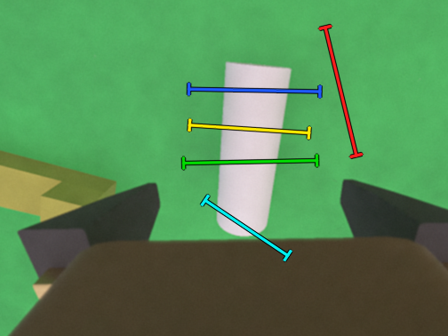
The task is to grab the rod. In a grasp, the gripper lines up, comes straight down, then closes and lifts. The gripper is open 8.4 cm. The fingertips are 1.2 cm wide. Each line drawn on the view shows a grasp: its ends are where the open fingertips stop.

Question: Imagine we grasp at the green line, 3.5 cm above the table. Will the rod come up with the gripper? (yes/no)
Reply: no
